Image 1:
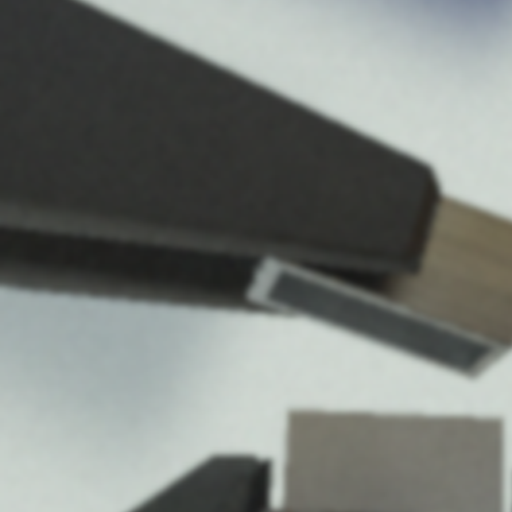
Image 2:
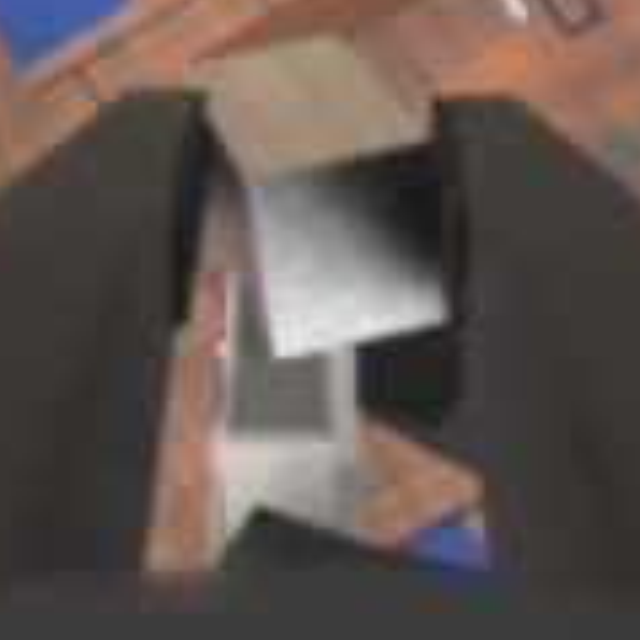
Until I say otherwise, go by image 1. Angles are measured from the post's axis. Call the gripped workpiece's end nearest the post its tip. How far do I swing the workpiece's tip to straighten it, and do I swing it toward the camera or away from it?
6°, away from the camera

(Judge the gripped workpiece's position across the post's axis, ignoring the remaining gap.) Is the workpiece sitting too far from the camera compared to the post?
No

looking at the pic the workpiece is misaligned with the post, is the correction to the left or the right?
to the right

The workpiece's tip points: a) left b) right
a
